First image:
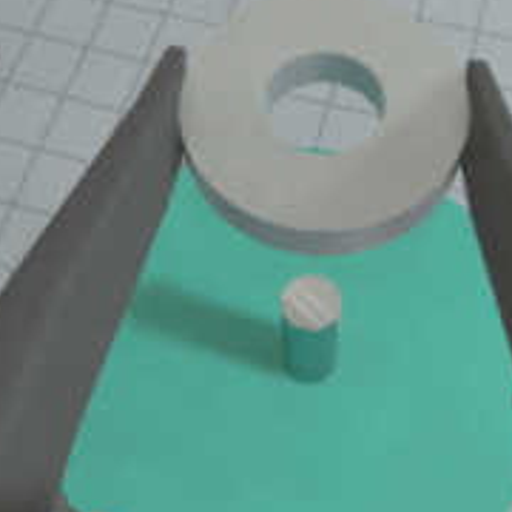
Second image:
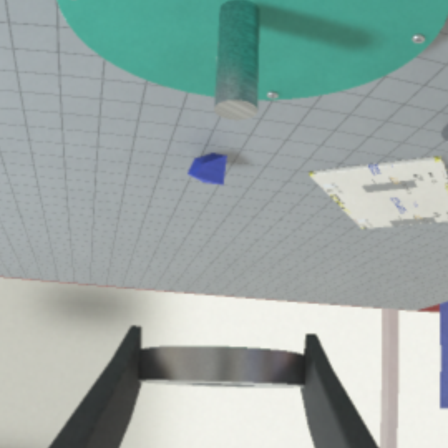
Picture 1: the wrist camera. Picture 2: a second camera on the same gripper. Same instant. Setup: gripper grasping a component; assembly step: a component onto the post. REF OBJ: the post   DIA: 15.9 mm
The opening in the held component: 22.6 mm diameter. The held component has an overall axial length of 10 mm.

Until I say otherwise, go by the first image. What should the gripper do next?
It's lined up and straight, so push it straight on.
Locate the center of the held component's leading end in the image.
(323, 130)
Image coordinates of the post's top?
(311, 302)
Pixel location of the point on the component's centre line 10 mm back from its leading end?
(324, 101)
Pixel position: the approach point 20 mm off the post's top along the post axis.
(312, 270)
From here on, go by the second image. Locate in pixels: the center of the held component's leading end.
(222, 354)
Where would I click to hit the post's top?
(235, 110)
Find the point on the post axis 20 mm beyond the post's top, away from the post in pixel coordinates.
(233, 160)
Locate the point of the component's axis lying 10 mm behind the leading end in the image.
(221, 384)
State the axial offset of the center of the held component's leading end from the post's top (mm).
87.5 mm
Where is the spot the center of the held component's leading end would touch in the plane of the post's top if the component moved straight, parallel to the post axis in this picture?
(233, 107)
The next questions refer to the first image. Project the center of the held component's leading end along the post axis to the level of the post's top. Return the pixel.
(315, 308)
